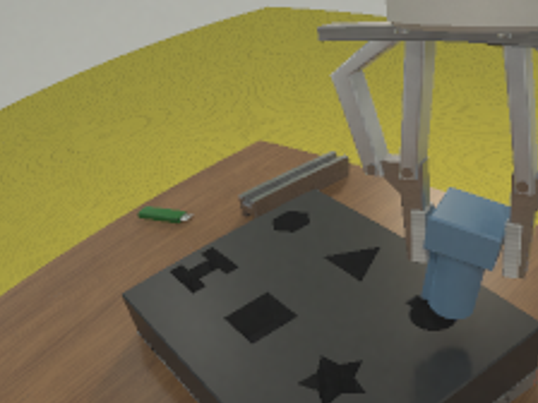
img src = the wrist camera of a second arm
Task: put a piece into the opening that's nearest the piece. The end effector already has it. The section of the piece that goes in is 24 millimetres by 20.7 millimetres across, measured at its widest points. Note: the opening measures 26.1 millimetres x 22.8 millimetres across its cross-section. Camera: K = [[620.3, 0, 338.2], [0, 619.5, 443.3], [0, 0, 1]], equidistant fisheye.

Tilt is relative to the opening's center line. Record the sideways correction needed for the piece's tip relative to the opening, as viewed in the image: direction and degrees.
Right, 10°
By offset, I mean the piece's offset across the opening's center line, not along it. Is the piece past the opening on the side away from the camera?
No
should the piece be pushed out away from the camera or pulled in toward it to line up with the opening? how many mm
pushed out away from the camera, 7.0 mm
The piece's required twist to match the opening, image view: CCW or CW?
CW
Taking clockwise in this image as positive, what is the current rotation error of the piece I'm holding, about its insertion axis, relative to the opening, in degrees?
-27°
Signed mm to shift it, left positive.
7.8 mm
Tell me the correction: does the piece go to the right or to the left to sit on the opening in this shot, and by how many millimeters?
To the left, 7.8 millimeters
